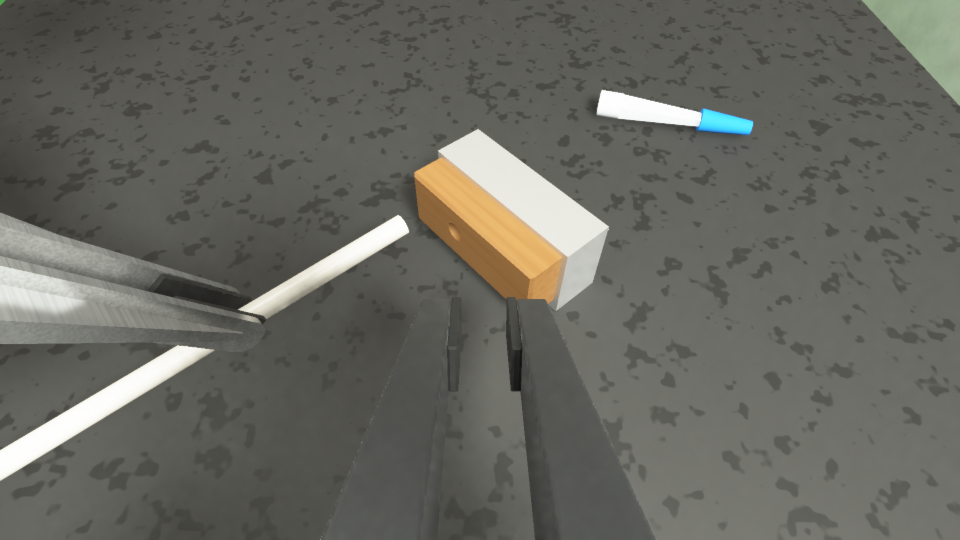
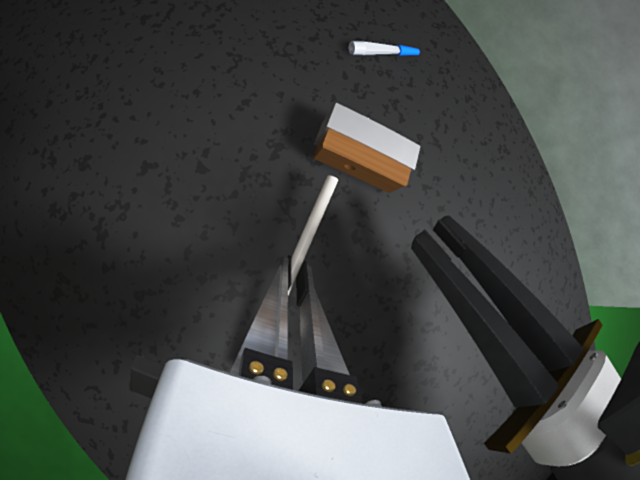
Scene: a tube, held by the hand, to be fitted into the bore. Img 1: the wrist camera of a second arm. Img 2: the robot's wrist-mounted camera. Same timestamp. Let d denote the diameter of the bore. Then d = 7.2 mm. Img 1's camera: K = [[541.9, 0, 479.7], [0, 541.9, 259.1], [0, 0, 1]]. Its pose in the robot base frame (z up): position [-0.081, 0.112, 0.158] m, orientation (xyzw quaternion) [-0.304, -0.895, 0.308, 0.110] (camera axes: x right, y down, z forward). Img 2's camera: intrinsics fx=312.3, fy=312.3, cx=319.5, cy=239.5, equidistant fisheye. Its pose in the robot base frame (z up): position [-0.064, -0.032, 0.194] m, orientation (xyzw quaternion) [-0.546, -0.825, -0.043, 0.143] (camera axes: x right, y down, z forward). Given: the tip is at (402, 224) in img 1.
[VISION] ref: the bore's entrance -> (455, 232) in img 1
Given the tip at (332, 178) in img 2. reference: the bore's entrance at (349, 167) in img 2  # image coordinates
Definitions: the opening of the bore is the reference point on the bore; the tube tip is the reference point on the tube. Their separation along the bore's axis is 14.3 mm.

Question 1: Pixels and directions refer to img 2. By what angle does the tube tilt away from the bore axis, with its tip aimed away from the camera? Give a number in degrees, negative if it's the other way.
-4

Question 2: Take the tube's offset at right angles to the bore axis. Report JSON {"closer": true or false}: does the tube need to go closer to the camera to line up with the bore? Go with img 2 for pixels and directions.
{"closer": false}

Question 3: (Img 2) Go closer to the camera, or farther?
Farther.

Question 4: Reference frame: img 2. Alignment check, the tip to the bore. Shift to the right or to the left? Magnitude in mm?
Right, 8 mm

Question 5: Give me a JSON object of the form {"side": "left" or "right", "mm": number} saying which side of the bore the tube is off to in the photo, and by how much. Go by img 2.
{"side": "left", "mm": 8}

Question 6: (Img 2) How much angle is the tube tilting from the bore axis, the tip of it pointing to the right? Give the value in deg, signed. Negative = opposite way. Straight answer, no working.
5

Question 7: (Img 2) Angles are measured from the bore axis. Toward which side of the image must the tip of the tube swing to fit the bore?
Left
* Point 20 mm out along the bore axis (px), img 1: (407, 261)
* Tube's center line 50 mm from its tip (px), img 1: (264, 306)
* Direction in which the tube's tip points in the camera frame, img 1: [0.79, -0.52, 0.31]
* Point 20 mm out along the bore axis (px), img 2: (340, 195)
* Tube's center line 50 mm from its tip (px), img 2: (299, 255)
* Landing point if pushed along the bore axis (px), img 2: (339, 157)
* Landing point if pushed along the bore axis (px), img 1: (436, 204)

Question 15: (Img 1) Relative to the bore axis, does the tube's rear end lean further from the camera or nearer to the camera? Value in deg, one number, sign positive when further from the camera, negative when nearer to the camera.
6
